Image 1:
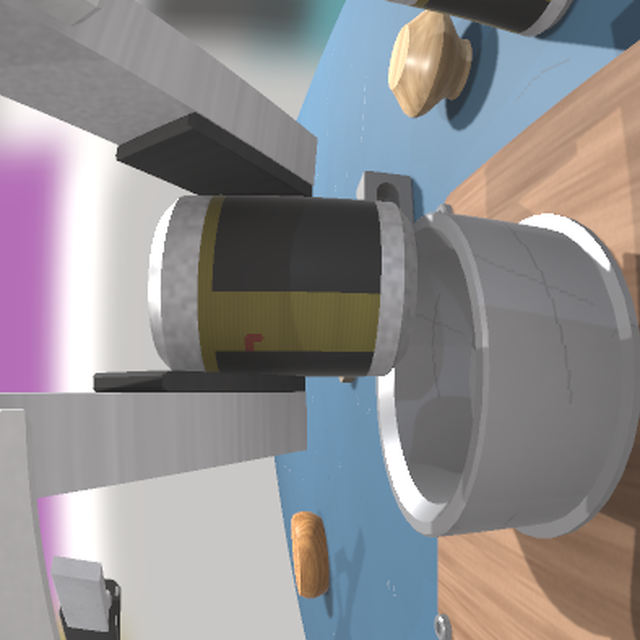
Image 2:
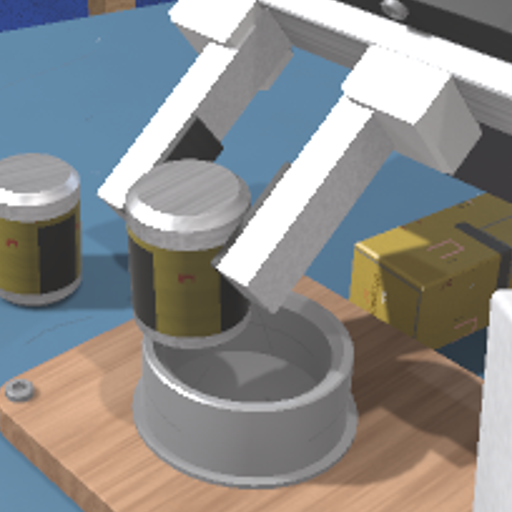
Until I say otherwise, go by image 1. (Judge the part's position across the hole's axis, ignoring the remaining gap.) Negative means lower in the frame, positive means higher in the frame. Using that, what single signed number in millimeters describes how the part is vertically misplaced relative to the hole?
+10.9 mm

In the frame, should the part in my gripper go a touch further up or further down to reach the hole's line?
down

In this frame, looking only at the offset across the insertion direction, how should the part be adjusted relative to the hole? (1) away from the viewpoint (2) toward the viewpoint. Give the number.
2

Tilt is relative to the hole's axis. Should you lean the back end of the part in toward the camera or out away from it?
toward

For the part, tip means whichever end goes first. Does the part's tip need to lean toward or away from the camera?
It needs to lean away from the camera.

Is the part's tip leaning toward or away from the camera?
It's leaning toward the camera.
